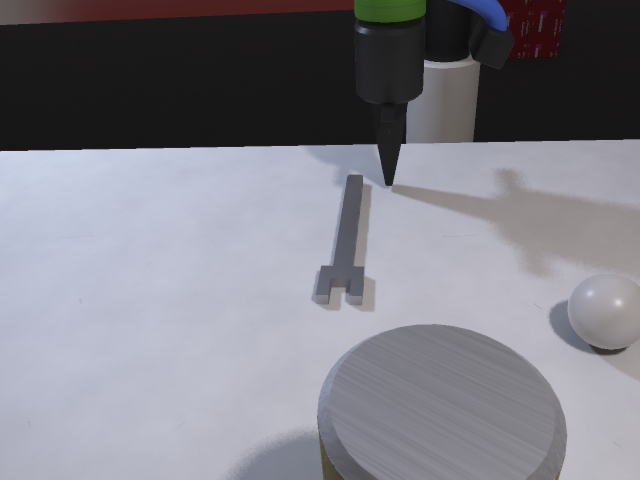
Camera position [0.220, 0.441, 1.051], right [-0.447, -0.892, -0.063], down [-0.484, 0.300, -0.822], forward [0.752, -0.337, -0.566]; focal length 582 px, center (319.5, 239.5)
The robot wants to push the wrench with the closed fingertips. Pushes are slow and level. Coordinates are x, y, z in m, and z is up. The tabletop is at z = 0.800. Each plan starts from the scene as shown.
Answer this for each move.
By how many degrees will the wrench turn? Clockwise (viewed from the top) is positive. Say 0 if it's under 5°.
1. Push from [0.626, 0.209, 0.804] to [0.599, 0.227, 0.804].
0
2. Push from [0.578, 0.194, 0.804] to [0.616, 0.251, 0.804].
-17
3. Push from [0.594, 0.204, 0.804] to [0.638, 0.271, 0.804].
-29
